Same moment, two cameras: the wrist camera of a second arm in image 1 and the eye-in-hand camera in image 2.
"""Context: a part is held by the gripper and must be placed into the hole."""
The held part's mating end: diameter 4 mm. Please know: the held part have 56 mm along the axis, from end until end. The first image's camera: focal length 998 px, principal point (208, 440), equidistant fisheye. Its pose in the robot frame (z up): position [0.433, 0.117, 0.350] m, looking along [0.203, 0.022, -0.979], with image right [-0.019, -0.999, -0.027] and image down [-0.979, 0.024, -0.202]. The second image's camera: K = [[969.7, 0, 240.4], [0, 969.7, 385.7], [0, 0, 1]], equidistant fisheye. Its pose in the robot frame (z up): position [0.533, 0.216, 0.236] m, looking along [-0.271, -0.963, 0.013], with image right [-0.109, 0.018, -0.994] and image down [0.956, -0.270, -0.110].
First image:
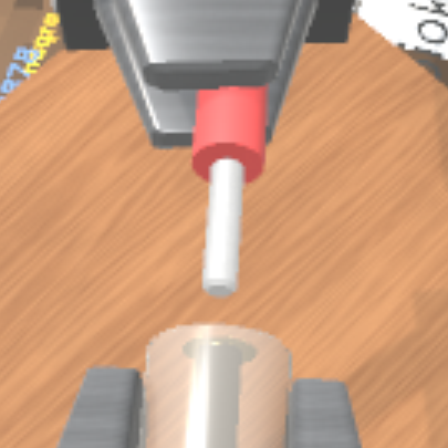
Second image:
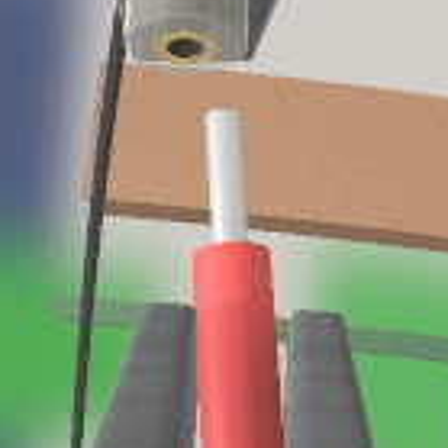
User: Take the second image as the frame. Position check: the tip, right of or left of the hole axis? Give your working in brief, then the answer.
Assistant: Tip at (221, 112), hole at (185, 48)
Gap along the axis ≈ 9.3 mm
Pushed straight in, it lands at (223, 45)
Its miss has a component of 37.9 px right
Scale that way ≈ 8.18 px/mm
Offset = 37.9 / 8.18 = 4.6 mm
Answer: Right
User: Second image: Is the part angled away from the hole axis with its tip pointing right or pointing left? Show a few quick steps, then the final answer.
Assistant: Tip at (221, 112)
30 mm back along its center line: (237, 358)
If it were straight, that would be at (216, 359)
The difference has a component of 20.7 px right
At about 9.17 px/mm, that's 20.7 / 9.17 = 2.3 mm
Its back end leans asin(2.3 / 30) = 4° that way, so its tip points left
Answer: Left
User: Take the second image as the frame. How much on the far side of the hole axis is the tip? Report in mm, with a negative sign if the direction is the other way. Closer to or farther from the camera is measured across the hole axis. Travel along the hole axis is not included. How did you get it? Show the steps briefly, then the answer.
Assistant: The second image: tip at (221, 112), hole at (185, 48)
The first image: tip at (219, 291), hole at (219, 351)
Let g be the gap along the axis, d the offset away from the second image's camera, and s the offset to the right in the second image
s ≈ 4.6 mm
In the second image it looks 7.5 mm out along the axis: 0.86 g + 0.52 d - 0.01 s = 7.5
In the first image it looks -0.5 mm across the axis (right is positive): 1.0 d + 0.08 s = -0.5
Solving: g = 9.3 mm, d = -0.9 mm
Answer: -0.9
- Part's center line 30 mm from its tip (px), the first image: (233, 92)
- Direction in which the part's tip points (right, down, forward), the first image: [-0.06, 0.93, -0.36]
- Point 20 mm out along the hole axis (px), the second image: (179, 196)
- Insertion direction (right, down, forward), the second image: [0.01, -0.98, 0.19]
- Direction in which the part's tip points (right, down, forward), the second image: [-0.06, -0.98, 0.19]
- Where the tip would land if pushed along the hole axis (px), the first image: (214, 367)
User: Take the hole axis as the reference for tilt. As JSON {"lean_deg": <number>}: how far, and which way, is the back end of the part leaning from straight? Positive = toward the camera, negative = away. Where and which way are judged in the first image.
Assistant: {"lean_deg": -4}
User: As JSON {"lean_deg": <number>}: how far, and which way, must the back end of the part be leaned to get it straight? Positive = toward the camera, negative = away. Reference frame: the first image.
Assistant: {"lean_deg": 4}
